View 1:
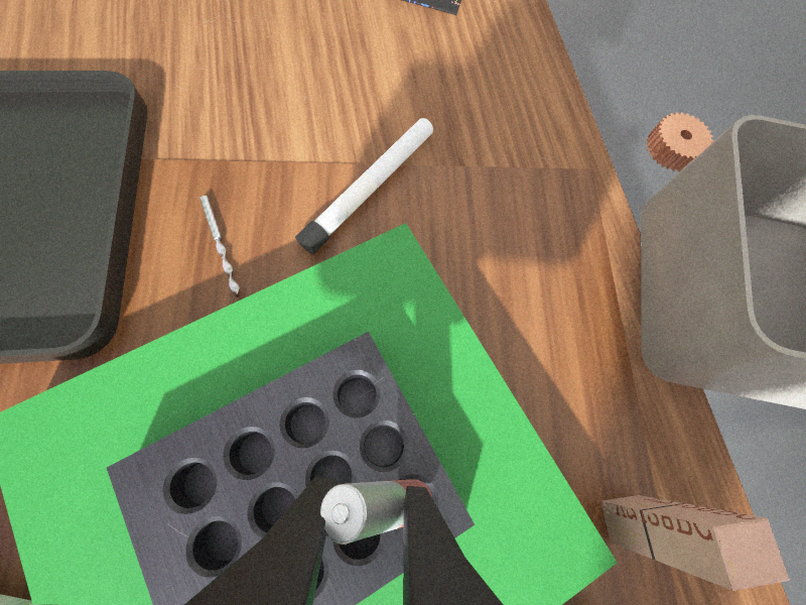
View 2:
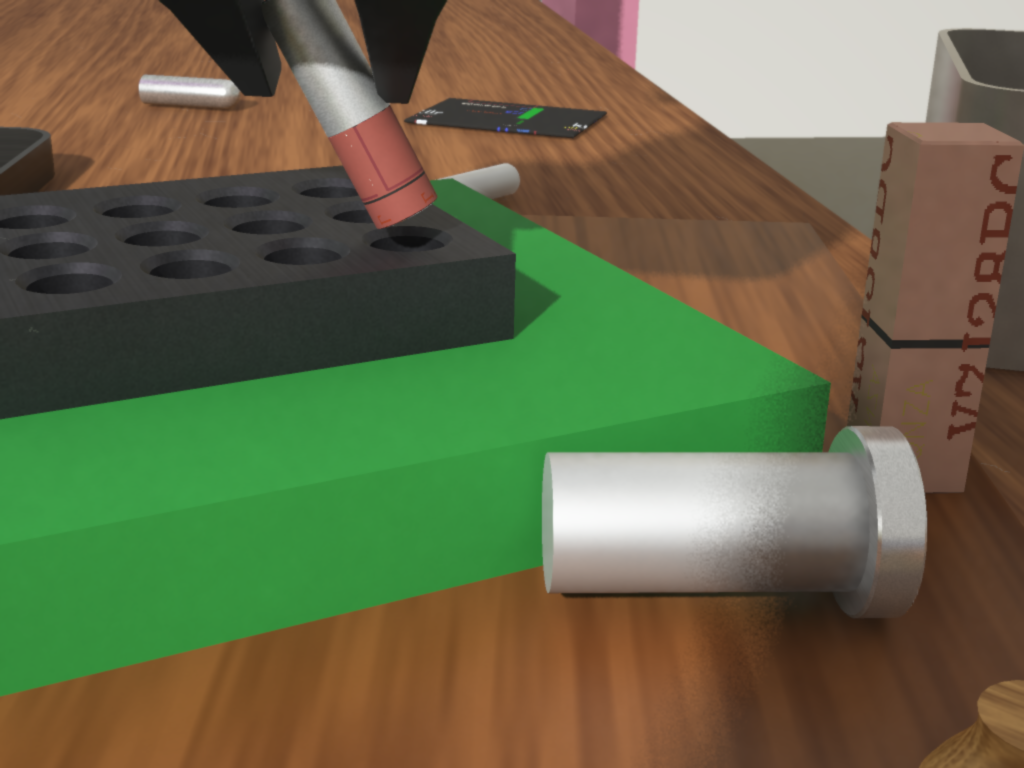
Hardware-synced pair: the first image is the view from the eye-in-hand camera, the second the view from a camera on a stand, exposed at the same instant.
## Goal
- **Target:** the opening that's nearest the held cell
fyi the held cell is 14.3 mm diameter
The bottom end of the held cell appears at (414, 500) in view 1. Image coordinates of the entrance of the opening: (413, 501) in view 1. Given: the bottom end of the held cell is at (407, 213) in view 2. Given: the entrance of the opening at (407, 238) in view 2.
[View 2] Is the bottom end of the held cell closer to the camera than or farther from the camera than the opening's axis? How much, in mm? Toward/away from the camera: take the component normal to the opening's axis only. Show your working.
Tip at (407, 213), opening at (407, 238)
Gap along the axis ≈ 5.1 mm
Pushed straight in, it lands at (408, 237)
Its miss has a component of 1.3 px farther from the camera
Scale that way ≈ 1.36 px/mm
Offset = 1.3 / 1.36 = 1.0 mm
Answer: 1.0 mm farther
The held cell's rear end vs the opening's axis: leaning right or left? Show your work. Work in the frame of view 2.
Tip at (407, 213)
30 mm back along its center line: (337, 81)
If it were straight, that would be at (407, 66)
The difference has a component of 69.8 px left
At about 5.02 px/mm, that's 69.8 / 5.02 = 13.9 mm
Its rear end leans asin(13.9 / 30) = 28° that way, so its tip points right
Answer: left
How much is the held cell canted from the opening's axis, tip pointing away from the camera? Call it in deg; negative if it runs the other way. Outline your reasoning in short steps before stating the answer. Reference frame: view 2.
If it were straight, the held cell would be seen about 75° from end-on
It's seen about 82° from end-on
Its rear end leans 82 - 75 = 7° farther from the camera, so its tip points closer to the camera
Answer: -7
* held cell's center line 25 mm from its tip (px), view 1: (384, 505)
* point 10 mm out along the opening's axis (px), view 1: (415, 505)
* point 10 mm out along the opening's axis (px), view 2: (407, 191)
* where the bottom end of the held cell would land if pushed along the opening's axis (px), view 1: (413, 498)
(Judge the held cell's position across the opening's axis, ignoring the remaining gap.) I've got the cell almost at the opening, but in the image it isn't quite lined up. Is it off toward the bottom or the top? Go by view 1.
top
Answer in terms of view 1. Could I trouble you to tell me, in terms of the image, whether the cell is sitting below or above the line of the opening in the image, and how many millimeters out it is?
Above, 1.0 mm
